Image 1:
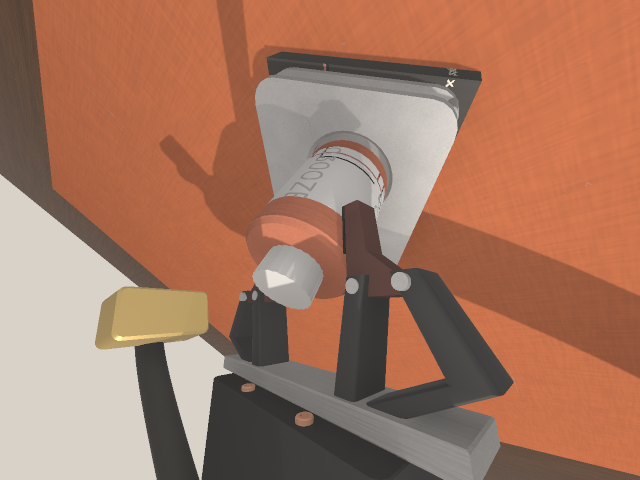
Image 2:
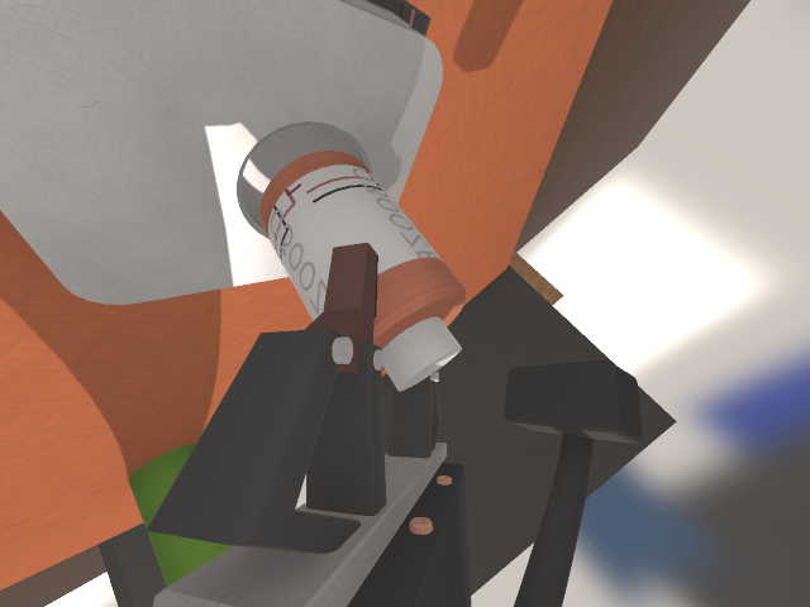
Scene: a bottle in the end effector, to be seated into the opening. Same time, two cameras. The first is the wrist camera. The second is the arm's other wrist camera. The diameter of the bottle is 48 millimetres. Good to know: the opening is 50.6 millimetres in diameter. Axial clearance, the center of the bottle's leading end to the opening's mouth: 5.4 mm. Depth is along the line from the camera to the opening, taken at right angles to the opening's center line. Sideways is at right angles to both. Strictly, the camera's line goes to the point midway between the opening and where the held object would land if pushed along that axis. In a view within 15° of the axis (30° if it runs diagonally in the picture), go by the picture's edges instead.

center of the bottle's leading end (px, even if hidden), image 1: [346, 180]
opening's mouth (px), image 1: [346, 177]
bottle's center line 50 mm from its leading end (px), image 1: [312, 237]
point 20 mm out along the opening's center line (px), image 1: [334, 196]
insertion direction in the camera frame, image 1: [0.39, -0.71, 0.59]
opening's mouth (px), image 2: [312, 194]
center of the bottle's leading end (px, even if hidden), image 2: [321, 205]
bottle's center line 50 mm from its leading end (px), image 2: [383, 299]
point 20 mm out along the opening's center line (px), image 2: [332, 226]
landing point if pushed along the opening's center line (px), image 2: [315, 197]
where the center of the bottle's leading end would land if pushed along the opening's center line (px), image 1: [349, 175]
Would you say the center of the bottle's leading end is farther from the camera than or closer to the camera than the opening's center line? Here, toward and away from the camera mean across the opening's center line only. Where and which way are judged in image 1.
closer
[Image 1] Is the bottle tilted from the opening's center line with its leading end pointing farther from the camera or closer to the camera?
farther
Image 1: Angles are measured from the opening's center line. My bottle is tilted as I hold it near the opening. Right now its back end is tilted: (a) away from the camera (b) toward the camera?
b
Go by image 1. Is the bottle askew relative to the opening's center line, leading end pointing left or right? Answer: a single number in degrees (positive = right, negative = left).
-1
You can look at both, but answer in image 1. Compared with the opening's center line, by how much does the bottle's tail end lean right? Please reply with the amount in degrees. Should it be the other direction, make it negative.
1
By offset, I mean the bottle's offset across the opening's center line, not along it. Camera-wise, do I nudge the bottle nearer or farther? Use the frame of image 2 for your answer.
nearer
